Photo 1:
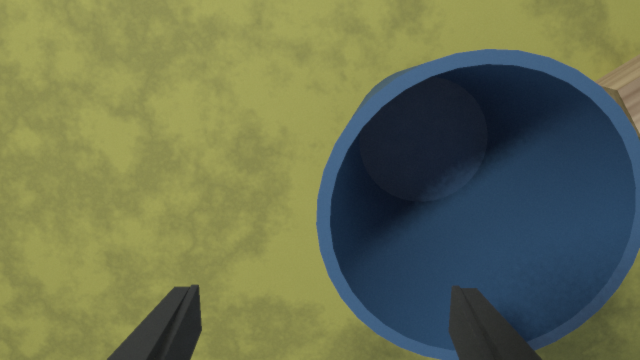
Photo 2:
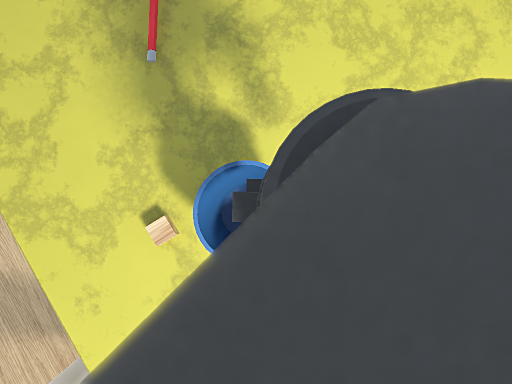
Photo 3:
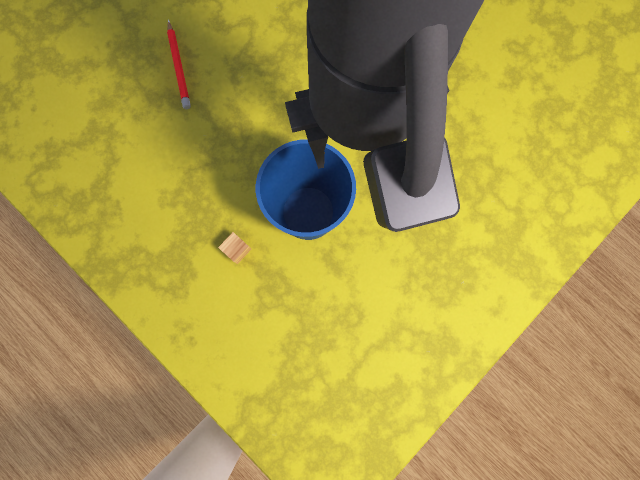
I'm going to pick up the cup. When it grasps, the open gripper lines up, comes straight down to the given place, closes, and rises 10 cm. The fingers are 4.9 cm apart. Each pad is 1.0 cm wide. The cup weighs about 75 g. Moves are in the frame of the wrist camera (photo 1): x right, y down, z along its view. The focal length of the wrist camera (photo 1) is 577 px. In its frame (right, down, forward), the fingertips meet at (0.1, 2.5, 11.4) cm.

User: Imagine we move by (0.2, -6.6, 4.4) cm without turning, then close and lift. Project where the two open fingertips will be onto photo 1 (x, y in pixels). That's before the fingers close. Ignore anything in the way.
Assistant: (242, 28) and (422, 28)

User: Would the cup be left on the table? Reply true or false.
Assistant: true

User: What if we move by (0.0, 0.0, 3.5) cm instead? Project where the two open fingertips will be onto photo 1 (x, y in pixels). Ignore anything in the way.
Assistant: (229, 277) and (418, 277)

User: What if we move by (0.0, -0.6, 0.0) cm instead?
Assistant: (200, 276) and (449, 278)
